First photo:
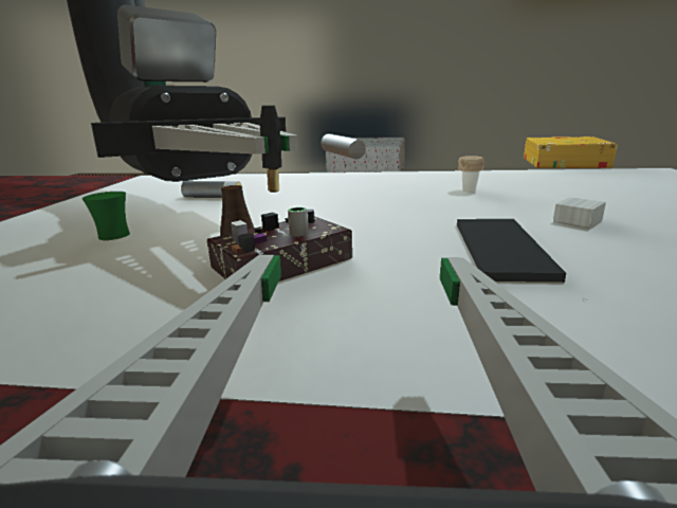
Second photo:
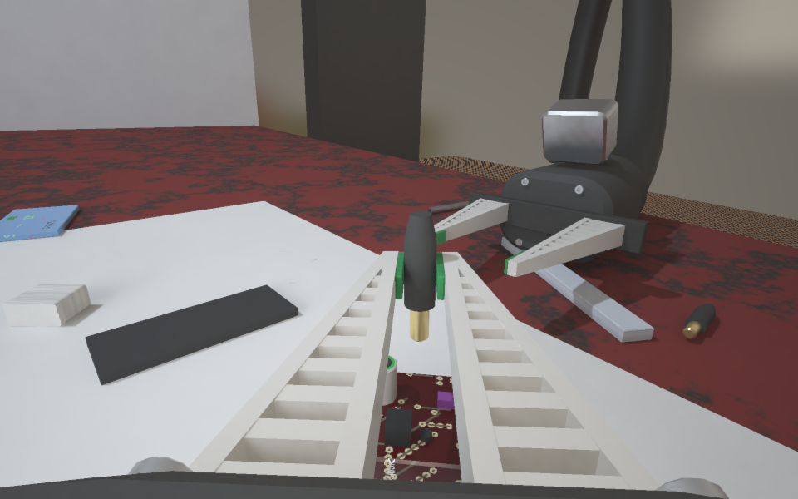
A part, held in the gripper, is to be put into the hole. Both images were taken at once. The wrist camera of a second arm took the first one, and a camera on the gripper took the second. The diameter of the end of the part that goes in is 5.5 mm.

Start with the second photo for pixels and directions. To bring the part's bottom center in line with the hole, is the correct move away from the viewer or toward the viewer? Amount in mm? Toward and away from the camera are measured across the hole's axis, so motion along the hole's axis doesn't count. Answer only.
away, 1.7 mm
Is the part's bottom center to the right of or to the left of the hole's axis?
right
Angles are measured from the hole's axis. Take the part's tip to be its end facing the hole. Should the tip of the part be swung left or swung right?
It should be swung left.
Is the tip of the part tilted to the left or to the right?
The tip is tilted to the right.
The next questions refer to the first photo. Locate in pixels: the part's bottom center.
[273, 191]
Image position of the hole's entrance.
[297, 209]
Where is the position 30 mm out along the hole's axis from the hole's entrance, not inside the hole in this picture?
[292, 144]
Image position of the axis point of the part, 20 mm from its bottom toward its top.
[271, 146]
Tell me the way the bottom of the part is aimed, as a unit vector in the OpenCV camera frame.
[0.01, 0.94, 0.34]
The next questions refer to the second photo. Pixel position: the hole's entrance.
[381, 362]
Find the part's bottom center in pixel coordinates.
[419, 338]
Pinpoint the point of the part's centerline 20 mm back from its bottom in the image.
[420, 274]
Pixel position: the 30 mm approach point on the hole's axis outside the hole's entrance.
[383, 270]
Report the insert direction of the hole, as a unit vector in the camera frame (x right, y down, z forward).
[-0.03, 0.93, 0.35]
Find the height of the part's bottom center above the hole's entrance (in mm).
10.0 mm
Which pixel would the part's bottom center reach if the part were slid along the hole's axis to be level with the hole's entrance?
[417, 367]
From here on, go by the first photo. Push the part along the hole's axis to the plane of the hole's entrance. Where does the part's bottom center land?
[276, 213]
